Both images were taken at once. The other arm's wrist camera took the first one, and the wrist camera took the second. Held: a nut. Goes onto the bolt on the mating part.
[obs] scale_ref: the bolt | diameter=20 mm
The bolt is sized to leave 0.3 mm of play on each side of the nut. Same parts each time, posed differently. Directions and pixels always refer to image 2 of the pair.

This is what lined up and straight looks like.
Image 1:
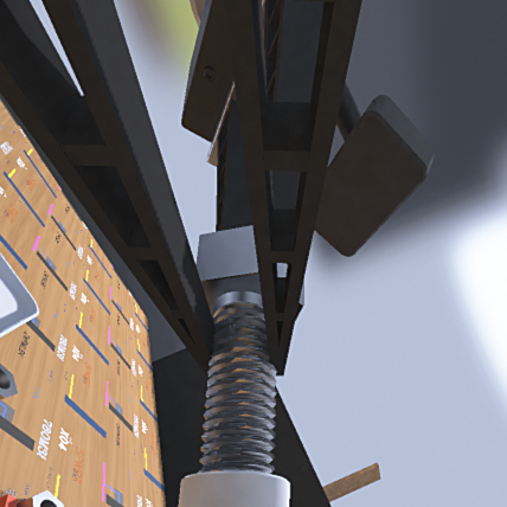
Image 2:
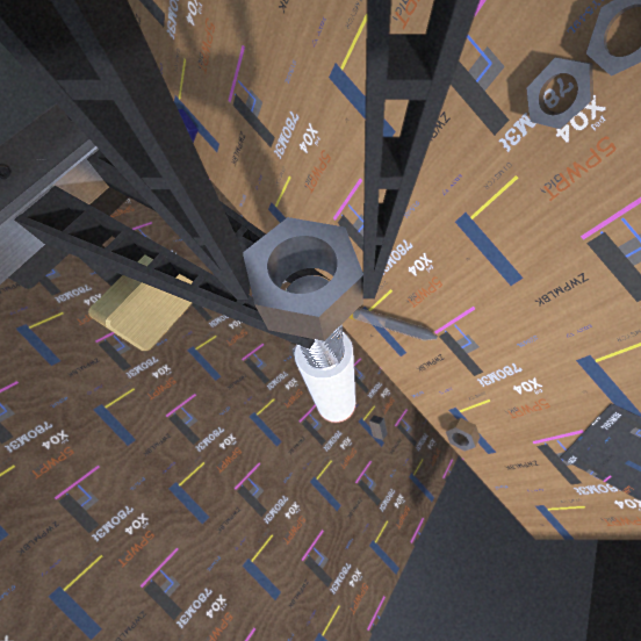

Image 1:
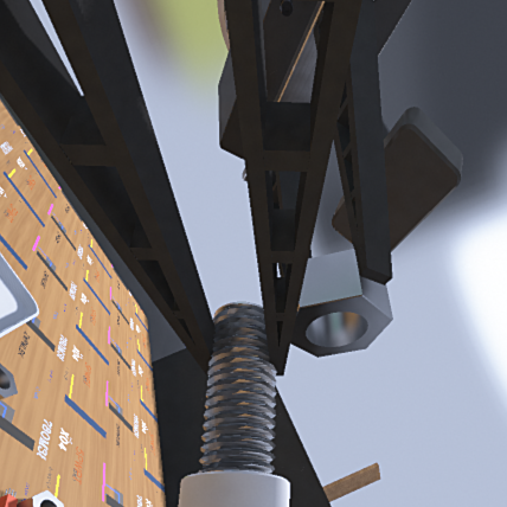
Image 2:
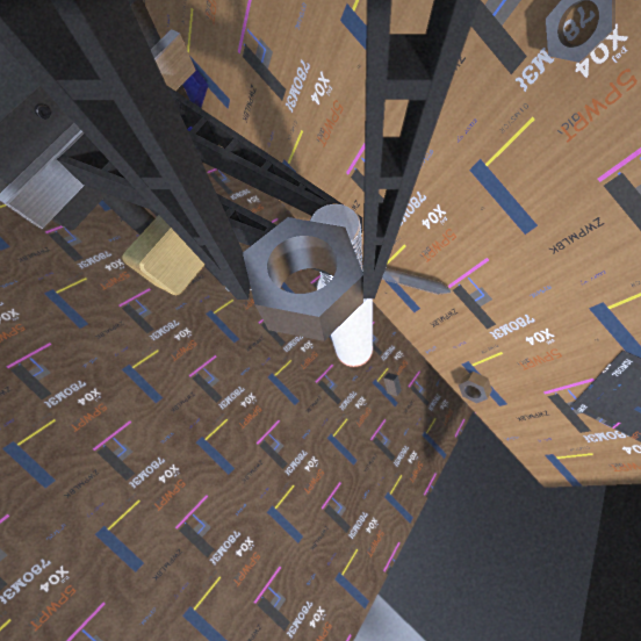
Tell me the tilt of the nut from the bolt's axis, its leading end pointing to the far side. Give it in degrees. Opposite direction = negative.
-4

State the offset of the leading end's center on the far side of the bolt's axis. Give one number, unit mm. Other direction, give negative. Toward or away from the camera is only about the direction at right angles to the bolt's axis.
-27

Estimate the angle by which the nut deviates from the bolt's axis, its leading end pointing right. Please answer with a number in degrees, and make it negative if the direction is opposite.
-3

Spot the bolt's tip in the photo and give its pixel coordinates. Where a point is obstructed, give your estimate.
x=334, y=224

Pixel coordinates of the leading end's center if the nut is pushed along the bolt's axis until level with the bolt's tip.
x=310, y=295

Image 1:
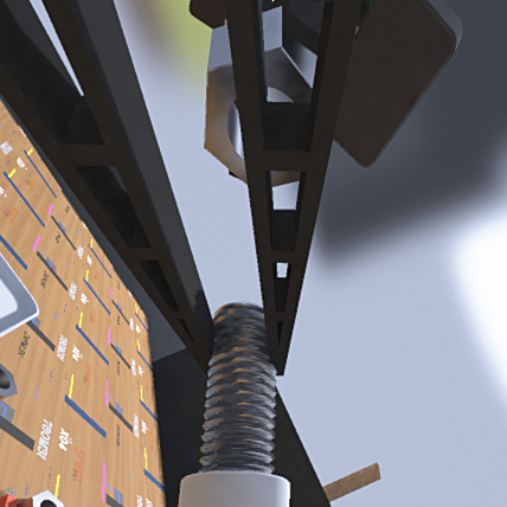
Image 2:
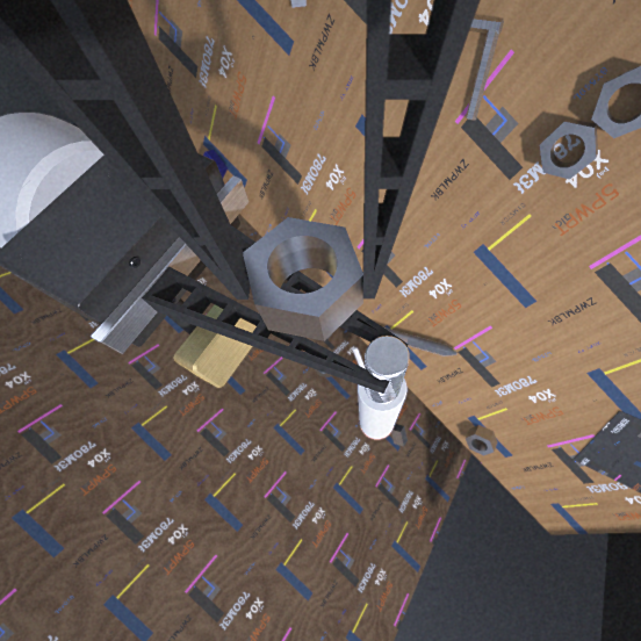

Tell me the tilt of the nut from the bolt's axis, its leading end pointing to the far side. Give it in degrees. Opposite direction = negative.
0

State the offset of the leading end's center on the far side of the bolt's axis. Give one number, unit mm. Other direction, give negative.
+9

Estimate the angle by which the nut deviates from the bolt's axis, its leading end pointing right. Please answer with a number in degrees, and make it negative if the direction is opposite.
-1

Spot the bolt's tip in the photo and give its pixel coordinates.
x=387, y=355

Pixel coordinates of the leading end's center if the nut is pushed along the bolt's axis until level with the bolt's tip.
x=322, y=341
